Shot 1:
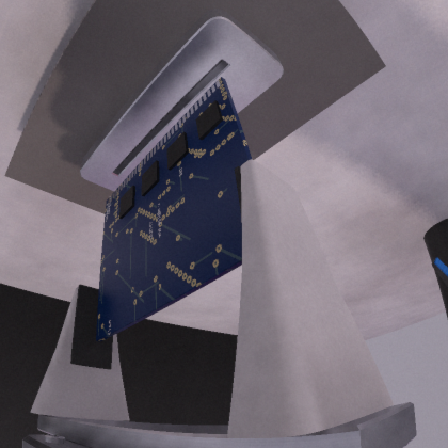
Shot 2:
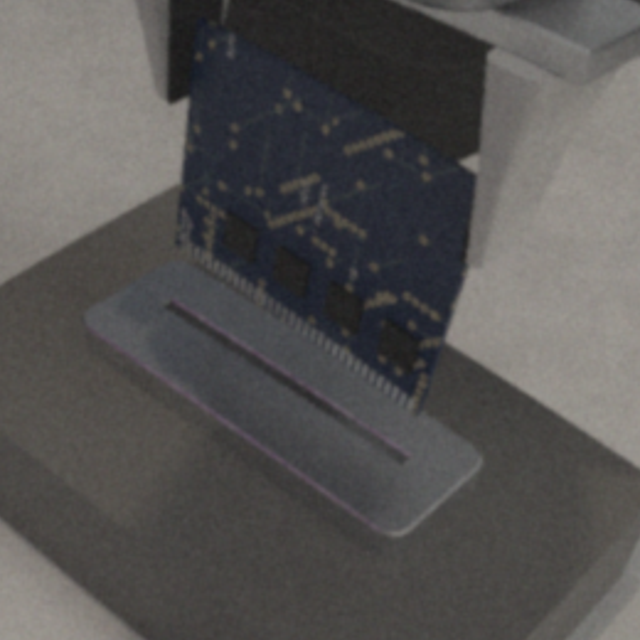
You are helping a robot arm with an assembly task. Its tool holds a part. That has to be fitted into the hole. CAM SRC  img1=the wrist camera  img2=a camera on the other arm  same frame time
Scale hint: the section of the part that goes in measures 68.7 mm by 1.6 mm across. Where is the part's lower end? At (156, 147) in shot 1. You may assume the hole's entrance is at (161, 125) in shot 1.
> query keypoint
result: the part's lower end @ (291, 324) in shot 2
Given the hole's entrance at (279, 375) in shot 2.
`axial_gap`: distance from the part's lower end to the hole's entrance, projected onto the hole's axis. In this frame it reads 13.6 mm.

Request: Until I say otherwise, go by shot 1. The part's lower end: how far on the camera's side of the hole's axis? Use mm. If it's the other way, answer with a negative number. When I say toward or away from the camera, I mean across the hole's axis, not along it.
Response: 1
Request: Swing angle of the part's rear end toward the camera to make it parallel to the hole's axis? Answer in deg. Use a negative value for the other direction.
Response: -4
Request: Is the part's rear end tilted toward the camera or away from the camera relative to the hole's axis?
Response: Toward
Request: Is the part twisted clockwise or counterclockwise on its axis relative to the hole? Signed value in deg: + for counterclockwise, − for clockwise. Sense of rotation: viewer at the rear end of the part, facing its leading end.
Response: 0
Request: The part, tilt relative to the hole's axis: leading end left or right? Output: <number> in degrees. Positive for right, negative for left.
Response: -2
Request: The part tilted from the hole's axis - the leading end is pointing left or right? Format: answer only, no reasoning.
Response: Left
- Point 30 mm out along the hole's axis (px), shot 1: (159, 186)
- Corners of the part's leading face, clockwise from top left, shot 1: (218, 79), (222, 82), (111, 199), (107, 198)
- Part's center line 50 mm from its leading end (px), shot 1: (159, 277)
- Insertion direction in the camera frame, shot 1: [0.00, -0.86, 0.52]
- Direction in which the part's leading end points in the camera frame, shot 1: [-0.04, -0.82, 0.57]
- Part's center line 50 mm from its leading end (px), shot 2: (329, 131)
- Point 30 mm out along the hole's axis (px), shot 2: (290, 267)
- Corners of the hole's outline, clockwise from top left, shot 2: (162, 304), (172, 299), (409, 455), (401, 463)
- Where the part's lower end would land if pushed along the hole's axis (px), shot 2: (286, 370)
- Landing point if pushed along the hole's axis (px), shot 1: (157, 122)
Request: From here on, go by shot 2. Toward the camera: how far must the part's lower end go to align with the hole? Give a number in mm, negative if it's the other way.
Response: 2
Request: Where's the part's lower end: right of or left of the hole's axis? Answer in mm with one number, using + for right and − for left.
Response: 1
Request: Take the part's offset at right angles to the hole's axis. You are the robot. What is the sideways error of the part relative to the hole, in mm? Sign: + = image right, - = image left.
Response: +1 mm
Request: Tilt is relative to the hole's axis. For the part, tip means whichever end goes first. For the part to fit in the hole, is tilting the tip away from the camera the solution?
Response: No
